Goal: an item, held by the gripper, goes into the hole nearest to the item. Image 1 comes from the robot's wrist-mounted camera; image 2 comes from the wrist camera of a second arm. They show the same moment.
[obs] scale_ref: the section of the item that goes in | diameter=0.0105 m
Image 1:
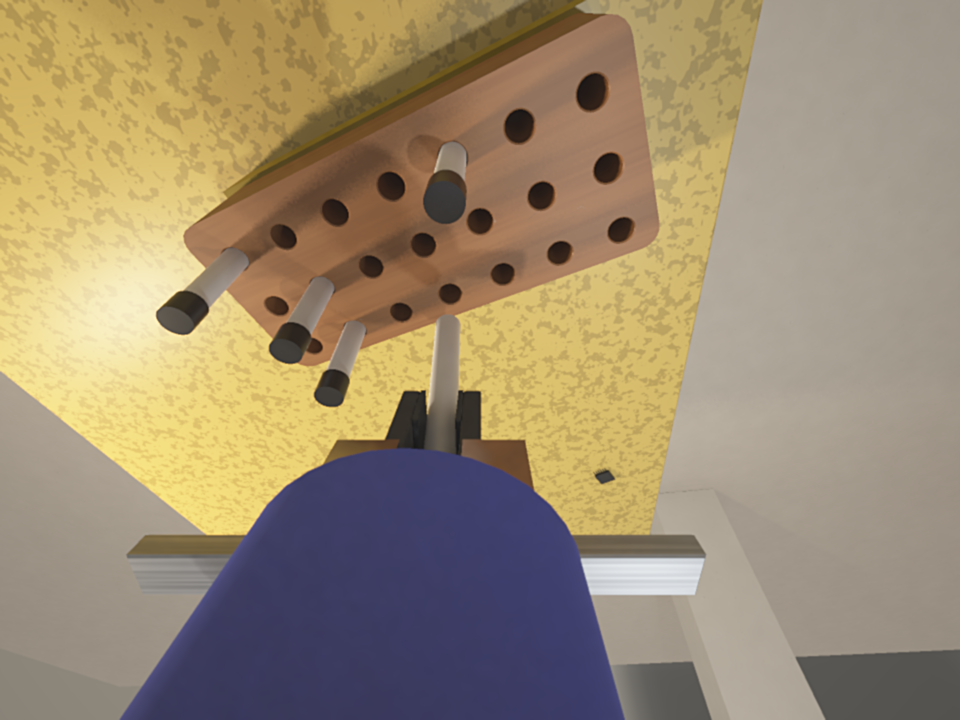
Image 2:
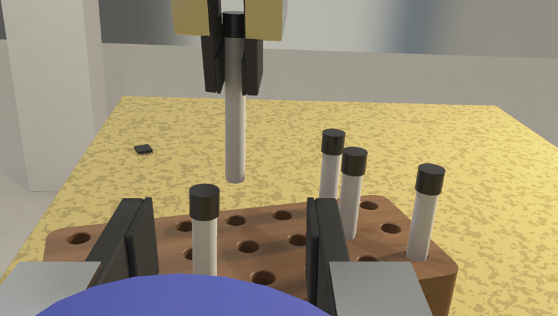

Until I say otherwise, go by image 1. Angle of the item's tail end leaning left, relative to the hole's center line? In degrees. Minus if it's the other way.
-1
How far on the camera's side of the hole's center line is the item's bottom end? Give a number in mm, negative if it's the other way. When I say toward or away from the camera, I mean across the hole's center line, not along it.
+1
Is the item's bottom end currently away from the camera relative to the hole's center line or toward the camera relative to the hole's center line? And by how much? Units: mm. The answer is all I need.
Toward, 1 mm
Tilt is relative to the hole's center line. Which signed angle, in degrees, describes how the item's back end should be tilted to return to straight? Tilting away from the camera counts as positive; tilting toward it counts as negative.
-2°
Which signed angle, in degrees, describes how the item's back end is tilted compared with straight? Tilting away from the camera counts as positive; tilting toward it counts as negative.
+2°
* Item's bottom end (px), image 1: x=448, y=323
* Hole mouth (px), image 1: x=450, y=294
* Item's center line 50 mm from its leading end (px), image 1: x=443, y=412
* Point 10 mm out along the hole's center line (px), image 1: x=449, y=305
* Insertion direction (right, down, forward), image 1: [0.00, -0.65, 0.76]
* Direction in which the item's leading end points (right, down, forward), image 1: [-0.02, -0.68, 0.74]
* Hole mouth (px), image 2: x=235, y=220
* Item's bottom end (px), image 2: x=235, y=179
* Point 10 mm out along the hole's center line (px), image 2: x=235, y=204
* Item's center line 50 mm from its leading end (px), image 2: x=235, y=87
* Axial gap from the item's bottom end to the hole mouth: 25 mm
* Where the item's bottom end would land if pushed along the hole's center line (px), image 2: x=234, y=220
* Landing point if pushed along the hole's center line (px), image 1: x=451, y=292
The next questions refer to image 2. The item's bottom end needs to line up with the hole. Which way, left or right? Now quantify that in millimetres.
Right, 1 mm
